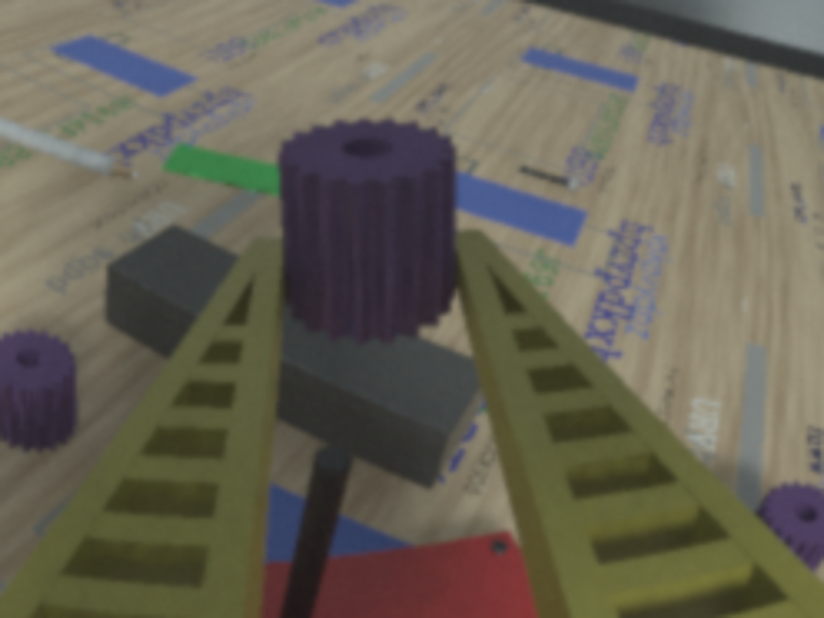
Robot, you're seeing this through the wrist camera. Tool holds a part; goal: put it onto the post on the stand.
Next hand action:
Swing the part's back end 11° right and 4° to the near side, pivoting on its bottom. Then guide it straight on.
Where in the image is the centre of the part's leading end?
(370, 299)
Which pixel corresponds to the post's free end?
(334, 457)
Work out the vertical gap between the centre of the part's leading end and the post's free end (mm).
35
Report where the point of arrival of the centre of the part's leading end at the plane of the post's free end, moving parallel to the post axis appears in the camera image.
(334, 456)
